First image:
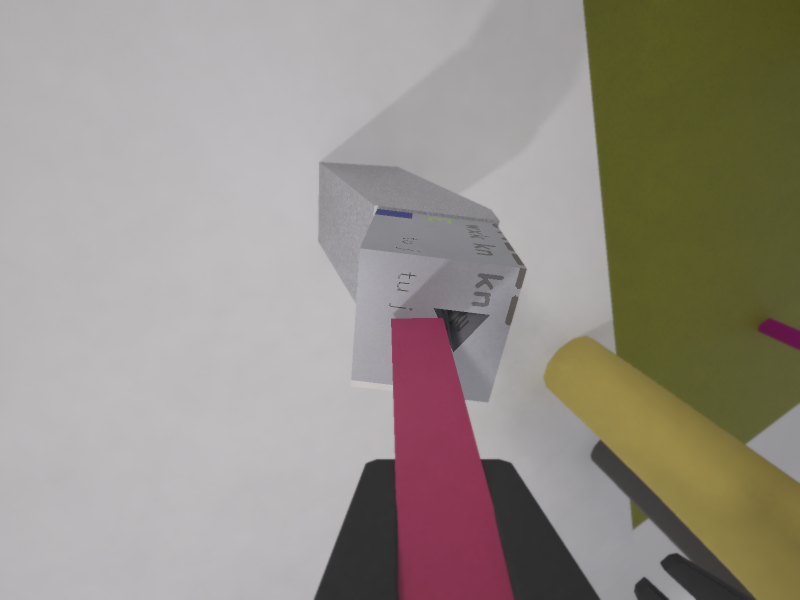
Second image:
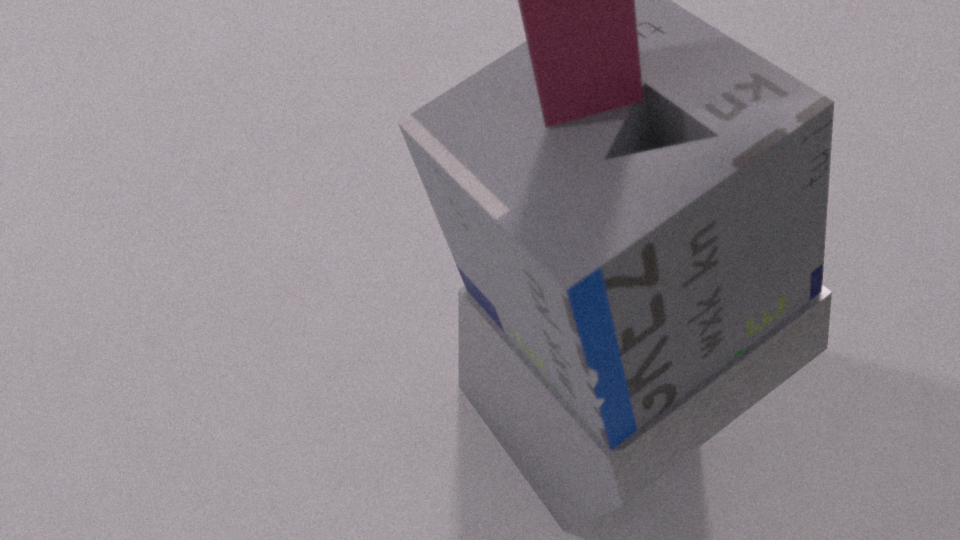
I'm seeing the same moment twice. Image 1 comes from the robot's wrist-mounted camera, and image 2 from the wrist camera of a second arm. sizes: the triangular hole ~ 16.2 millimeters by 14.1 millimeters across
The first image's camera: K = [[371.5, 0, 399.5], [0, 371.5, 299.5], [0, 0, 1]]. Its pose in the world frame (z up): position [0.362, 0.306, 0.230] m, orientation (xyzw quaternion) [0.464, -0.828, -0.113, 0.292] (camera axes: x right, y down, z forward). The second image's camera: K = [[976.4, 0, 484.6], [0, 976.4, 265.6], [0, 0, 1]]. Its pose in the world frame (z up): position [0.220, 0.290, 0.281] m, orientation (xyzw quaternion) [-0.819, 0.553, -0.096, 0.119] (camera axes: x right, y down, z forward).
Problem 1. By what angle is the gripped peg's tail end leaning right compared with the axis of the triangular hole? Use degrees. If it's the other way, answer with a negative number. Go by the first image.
5
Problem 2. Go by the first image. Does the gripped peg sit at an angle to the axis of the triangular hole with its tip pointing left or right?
Left
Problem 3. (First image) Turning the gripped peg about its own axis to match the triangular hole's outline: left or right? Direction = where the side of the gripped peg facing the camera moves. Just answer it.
Right
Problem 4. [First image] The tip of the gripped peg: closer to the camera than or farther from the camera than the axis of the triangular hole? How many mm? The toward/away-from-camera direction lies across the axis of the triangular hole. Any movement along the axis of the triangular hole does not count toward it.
0 mm
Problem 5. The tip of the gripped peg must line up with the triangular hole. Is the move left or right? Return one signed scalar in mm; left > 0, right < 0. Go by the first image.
-12
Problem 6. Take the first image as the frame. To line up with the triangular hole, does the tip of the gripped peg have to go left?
No
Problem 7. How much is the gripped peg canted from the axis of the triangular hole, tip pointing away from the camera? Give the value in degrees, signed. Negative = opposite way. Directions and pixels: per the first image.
-2
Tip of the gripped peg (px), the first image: [416, 330]
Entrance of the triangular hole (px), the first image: [459, 325]
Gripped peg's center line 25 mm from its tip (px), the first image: [424, 390]
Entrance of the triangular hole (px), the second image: [655, 125]
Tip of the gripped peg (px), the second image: [587, 94]
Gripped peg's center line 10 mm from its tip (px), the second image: [579, 45]
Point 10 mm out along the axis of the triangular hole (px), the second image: [648, 72]
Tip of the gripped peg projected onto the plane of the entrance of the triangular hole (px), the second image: [587, 97]
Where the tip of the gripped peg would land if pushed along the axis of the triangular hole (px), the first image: [416, 329]
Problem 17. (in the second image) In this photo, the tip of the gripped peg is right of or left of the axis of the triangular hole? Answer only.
Left
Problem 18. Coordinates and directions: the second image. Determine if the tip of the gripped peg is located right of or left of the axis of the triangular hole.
Left
